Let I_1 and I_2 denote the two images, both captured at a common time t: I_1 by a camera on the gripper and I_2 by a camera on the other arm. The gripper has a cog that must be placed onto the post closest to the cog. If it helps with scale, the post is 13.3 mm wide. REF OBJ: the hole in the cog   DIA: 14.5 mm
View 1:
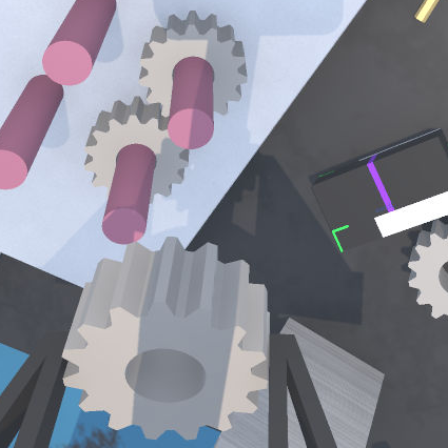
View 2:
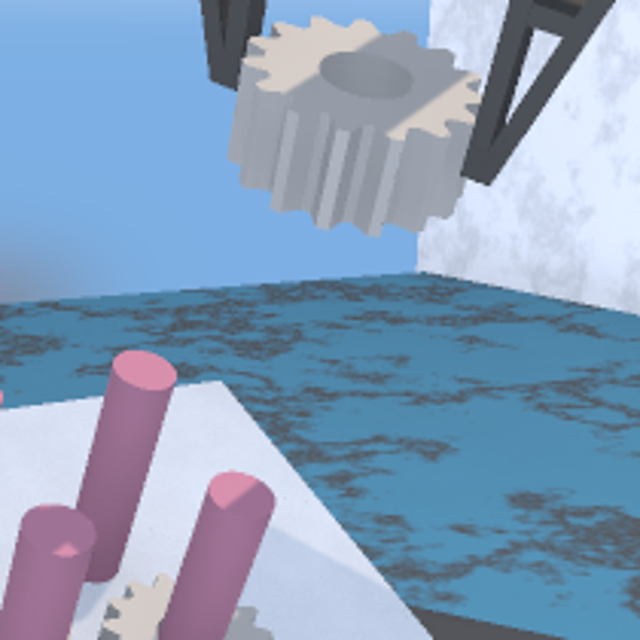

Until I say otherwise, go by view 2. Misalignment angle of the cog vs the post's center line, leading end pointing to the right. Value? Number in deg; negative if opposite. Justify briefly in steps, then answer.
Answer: Leading end at (345, 169)
10 mm back along its center line: (358, 110)
If it were straight, that would be at (366, 110)
The difference has a component of 7.2 px to the left
At about 6.65 px/mm, that's 7.2 / 6.65 = 1.1 mm
Its back end leans asin(1.1 / 10) = 6° that way, so its leading end points to the right
=> 6

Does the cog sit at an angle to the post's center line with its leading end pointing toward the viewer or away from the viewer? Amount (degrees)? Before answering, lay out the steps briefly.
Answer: Leading end at (345, 169)
10 mm back along its center line: (358, 110)
If it were straight, that would be at (366, 110)
The difference has a component of 2.0 px toward the viewer
At about 2.63 px/mm, that's 2.0 / 2.63 = 0.8 mm
Its back end leans asin(0.8 / 10) = 5° that way, so its leading end points away from the viewer
=> Away, 5 degrees

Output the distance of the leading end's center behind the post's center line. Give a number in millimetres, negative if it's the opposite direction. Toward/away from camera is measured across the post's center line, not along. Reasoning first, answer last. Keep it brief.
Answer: View 2: leading end at (345, 169), post at (242, 494)
View 1: leading end at (176, 307), post at (190, 129)
Let g be the gap along the axis, d the offset away from view 2's camera, and s the offset to the right in view 2
s ≈ -2.2 mm
In view 2 it looks 52.7 mm out along the axis: 0.79 g + 0.61 d = 52.7
In view 1 it looks 35.4 mm out along the axis: 0.46 g - 0.85 d - 0.26 s = 35.4
Solving: g = 69.4 mm, d = -3.4 mm
=> -3.4

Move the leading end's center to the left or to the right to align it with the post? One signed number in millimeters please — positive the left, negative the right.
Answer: -2.2
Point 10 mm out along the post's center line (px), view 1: (190, 145)
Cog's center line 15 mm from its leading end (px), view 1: (166, 373)
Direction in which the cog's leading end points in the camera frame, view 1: [0.00, -0.48, 0.88]
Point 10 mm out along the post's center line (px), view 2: (257, 454)
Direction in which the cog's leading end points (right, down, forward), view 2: [-0.15, 0.69, 0.71]
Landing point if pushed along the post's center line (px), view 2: (227, 501)
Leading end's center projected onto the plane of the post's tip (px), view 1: (186, 140)

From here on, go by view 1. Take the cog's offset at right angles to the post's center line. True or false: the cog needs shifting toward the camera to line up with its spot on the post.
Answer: True
